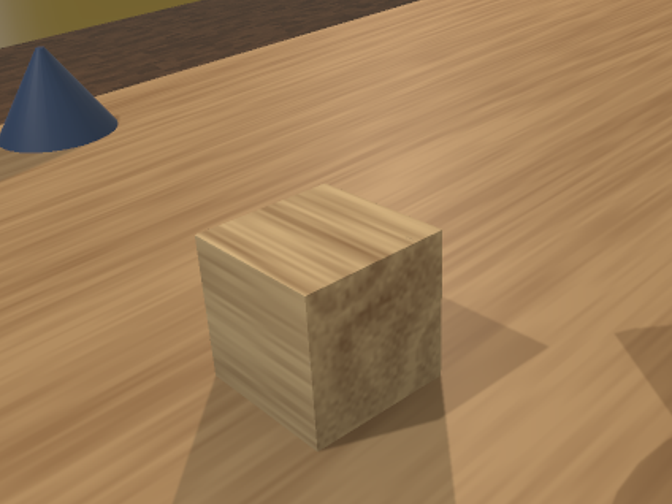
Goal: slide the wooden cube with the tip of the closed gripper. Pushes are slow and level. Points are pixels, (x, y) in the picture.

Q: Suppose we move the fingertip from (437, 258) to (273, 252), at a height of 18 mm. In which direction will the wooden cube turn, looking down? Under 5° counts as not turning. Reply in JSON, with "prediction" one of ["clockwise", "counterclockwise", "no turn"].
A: {"prediction": "counterclockwise"}

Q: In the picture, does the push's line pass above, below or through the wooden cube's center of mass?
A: Above it

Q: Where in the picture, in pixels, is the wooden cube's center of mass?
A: (321, 307)
